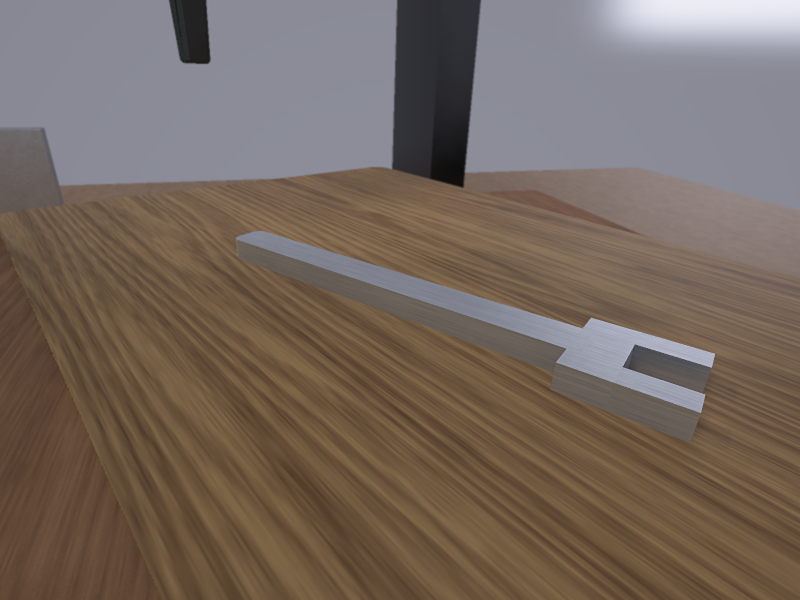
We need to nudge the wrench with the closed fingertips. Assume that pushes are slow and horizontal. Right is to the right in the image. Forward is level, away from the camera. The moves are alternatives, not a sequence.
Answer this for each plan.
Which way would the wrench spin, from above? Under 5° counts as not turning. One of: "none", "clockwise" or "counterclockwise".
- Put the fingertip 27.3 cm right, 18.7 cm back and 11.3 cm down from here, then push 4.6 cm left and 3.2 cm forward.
none
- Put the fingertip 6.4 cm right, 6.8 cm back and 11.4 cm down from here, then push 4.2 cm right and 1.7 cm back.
none
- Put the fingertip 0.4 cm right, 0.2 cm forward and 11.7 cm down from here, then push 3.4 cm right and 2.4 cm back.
none
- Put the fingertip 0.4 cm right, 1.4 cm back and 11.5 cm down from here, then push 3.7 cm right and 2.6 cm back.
none
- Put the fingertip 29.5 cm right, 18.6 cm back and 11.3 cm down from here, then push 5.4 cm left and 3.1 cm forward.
none
